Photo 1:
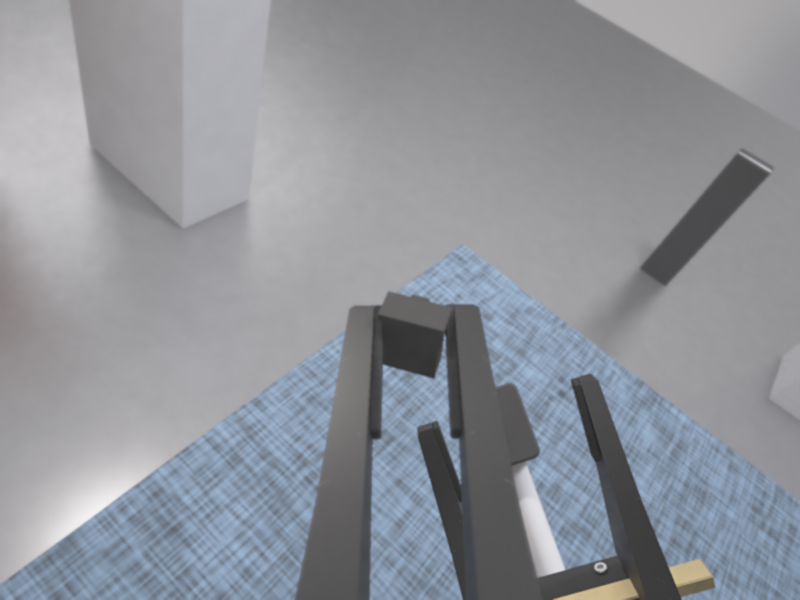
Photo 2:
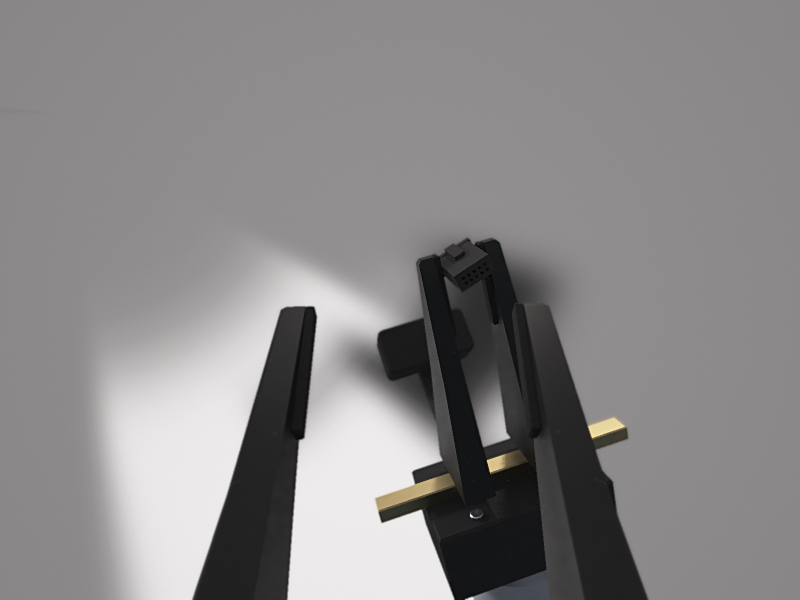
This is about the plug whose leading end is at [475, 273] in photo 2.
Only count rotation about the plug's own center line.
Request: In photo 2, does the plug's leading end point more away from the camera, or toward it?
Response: toward
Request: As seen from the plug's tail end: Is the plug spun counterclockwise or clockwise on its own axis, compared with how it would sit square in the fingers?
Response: clockwise
